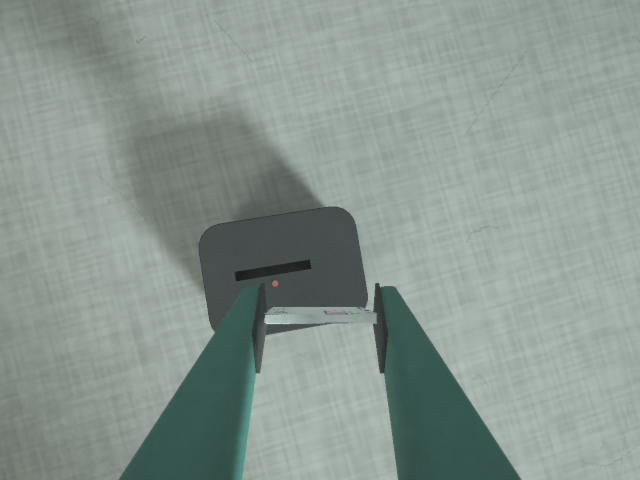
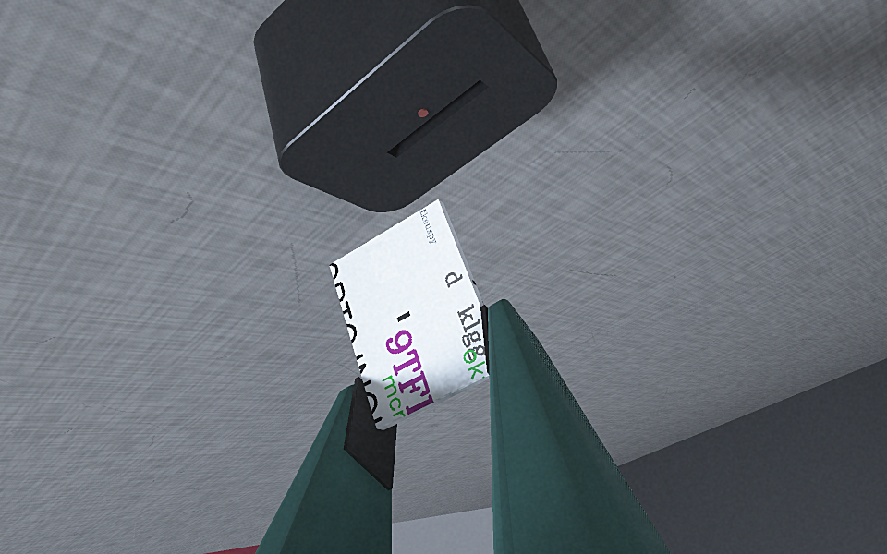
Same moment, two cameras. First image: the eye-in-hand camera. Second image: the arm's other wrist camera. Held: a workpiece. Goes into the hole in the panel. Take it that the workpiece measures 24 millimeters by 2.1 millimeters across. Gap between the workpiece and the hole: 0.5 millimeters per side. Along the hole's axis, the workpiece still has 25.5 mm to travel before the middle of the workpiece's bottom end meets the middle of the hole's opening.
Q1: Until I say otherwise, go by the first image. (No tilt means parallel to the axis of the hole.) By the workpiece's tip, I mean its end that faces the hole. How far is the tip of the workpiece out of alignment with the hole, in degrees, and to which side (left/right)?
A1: 2.2 degrees, right
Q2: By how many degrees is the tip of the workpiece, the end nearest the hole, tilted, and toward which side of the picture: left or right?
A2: 2.2° to the right
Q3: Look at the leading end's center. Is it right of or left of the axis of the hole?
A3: right
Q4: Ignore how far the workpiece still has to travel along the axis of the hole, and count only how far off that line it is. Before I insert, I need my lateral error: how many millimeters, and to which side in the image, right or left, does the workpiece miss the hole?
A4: 13 mm, right
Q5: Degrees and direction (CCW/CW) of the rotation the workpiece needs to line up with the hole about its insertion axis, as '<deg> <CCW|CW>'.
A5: 9.4 CCW
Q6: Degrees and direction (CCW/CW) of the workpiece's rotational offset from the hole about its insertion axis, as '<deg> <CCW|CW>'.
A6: 9.4 CW
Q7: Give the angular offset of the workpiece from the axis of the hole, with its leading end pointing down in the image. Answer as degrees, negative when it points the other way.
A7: 1.4
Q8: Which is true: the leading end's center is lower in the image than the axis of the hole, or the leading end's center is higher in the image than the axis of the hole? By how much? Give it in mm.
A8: lower, 11 mm
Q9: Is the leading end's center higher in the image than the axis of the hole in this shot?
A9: no
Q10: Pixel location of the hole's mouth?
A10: (273, 270)
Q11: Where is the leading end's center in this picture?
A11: (316, 310)
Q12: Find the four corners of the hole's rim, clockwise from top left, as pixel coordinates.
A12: (234, 271), (309, 259), (311, 268), (235, 281)
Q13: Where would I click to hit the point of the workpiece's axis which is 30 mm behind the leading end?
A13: (320, 318)
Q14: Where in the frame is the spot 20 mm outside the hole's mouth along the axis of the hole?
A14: (271, 269)
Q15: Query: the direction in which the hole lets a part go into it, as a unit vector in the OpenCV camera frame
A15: [-0.07, 0.07, 0.99]
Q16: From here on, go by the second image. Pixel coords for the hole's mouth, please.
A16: (436, 120)
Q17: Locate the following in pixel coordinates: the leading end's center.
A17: (384, 234)
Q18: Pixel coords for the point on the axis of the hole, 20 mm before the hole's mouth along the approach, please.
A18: (464, 199)
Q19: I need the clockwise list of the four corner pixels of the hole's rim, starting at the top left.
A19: (386, 152), (479, 79), (488, 86), (396, 157)
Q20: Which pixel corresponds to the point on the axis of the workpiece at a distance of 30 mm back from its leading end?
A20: (437, 388)
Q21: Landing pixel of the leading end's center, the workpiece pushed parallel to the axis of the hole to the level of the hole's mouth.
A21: (354, 126)
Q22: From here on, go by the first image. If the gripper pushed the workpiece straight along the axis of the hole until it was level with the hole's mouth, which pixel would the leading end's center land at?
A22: (311, 304)
